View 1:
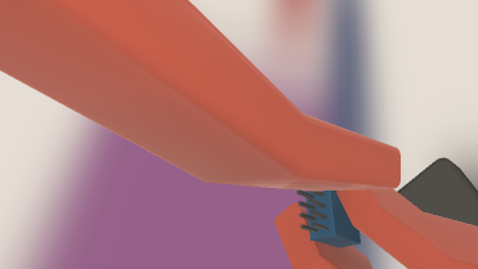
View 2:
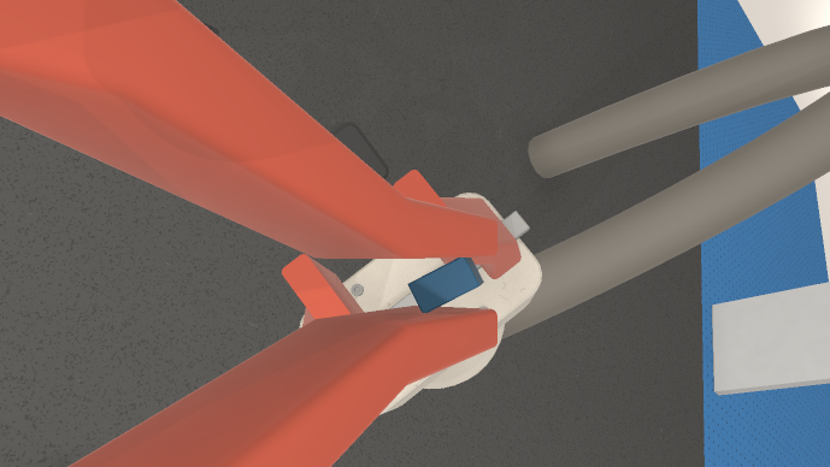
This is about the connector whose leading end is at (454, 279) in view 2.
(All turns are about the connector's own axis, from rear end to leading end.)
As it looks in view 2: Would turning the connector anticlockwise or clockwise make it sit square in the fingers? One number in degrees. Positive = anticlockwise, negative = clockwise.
-27
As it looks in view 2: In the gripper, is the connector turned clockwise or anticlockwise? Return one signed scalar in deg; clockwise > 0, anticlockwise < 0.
-27
